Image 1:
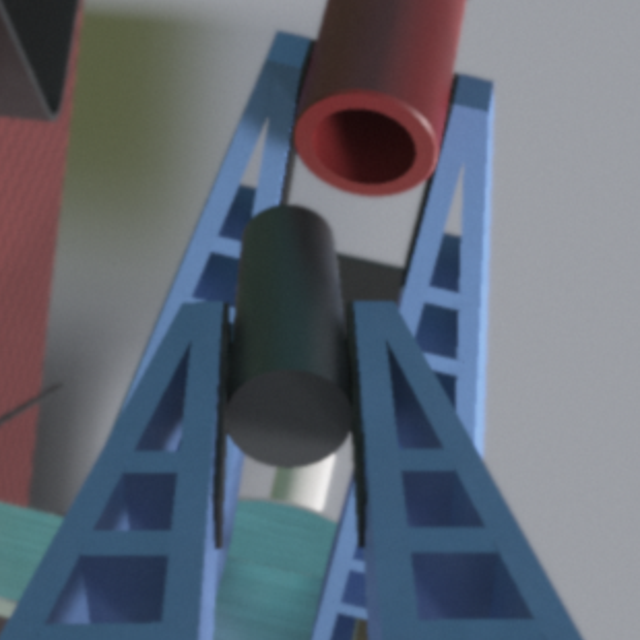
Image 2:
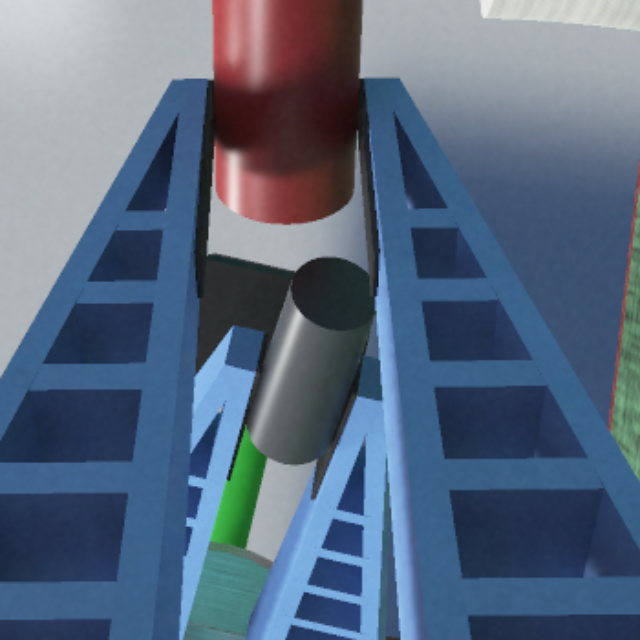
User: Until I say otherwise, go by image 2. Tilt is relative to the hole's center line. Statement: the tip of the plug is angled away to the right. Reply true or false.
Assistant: true
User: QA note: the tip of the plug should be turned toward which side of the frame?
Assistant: Left
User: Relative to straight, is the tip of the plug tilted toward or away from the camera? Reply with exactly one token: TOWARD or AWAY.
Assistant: TOWARD
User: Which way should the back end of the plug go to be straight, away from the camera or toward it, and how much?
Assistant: Toward the camera, 18 degrees.
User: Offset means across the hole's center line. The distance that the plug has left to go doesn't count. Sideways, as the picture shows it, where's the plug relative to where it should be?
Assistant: Too far right
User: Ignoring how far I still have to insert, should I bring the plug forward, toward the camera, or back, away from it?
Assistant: I should bring it back.
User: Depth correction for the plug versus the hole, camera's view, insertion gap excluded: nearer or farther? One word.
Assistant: farther
